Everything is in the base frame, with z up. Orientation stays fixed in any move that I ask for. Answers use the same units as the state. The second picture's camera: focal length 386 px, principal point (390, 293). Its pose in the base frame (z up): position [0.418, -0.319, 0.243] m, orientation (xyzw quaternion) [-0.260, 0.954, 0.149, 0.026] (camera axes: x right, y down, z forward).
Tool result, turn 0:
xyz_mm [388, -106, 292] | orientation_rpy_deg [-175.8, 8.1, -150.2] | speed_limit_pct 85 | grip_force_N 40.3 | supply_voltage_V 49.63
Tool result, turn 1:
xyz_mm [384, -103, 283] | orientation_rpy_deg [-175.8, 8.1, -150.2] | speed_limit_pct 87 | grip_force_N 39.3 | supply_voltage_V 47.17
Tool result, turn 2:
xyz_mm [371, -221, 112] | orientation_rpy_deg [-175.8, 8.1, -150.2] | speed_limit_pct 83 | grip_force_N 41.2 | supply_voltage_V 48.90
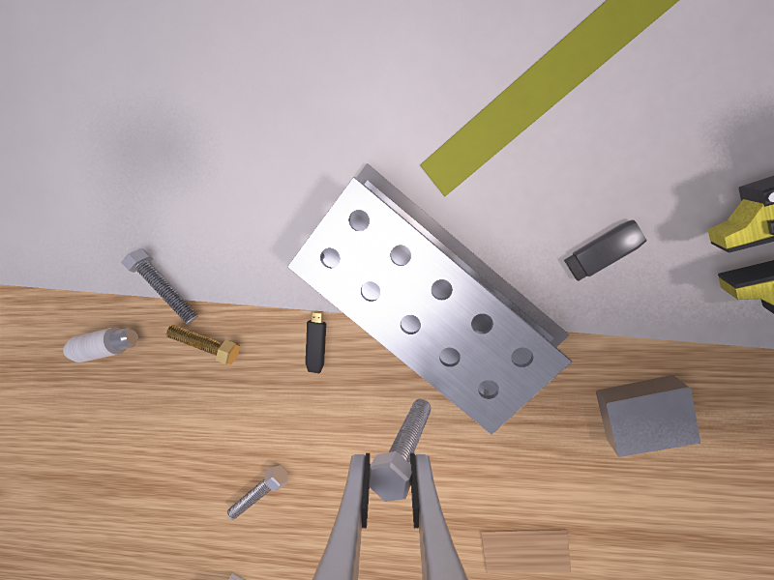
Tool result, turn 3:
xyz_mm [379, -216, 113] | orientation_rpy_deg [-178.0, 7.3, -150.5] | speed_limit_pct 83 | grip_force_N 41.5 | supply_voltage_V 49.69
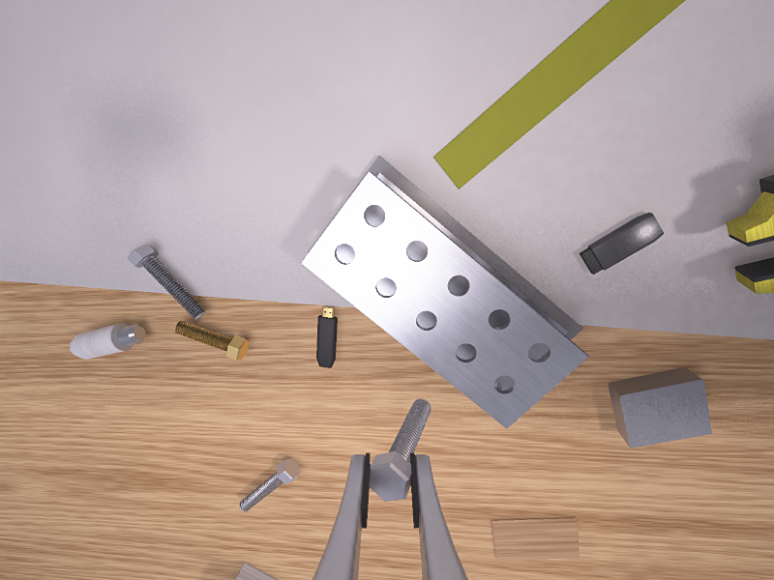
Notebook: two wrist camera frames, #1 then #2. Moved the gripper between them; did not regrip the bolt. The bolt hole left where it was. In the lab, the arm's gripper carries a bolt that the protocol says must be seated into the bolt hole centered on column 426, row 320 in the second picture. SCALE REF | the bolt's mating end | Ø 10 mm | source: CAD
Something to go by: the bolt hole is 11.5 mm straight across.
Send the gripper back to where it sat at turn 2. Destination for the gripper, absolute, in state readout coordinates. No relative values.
[371, -221, 112]

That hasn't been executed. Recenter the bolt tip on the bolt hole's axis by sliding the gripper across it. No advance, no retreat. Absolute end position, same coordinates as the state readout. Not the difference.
[398, -251, 113]

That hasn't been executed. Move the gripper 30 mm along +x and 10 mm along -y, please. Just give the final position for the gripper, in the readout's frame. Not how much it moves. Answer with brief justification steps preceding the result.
Now at [379, -216, 113]
Move by [30, -10, 0]
x: 379 + 30 = 409
y: -216 - 10 = -226
z: 113 + 0 = 113
Final answer: [409, -226, 113]
